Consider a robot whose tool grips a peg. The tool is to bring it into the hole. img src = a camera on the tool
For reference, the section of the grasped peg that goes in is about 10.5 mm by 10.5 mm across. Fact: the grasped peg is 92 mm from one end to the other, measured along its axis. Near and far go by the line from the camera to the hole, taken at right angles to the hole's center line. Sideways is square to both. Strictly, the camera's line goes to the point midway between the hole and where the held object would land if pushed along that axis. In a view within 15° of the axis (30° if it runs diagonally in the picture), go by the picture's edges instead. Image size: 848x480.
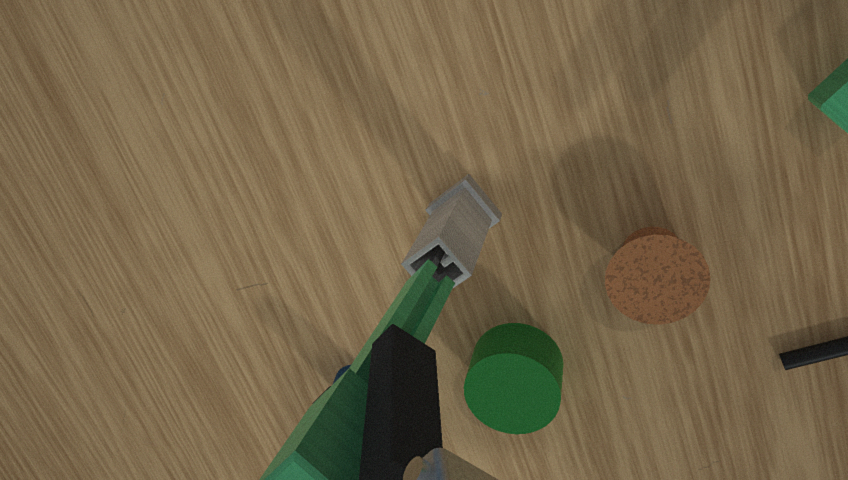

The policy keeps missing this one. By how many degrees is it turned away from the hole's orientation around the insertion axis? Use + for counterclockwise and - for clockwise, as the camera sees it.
9°
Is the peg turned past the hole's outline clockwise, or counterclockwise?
counterclockwise
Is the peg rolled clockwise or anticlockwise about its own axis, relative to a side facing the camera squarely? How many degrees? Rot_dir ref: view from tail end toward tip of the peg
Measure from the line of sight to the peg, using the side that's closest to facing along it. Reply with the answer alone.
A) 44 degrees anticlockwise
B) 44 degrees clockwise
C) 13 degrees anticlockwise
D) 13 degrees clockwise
D
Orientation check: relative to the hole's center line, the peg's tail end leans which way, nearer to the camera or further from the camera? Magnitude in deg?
Nearer, 1 degree
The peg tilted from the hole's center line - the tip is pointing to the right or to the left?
Right
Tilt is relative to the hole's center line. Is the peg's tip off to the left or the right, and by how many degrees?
The right, 2°
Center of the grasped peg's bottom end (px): (430, 282)
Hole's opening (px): (435, 269)
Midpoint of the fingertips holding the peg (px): (372, 378)
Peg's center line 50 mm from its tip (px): (377, 373)
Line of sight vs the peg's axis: 29 degrees
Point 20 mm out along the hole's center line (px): (421, 300)
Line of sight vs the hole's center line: 29 degrees
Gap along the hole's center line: 8 mm
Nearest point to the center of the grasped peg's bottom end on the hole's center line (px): (430, 282)
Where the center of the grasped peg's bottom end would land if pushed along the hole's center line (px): (436, 269)
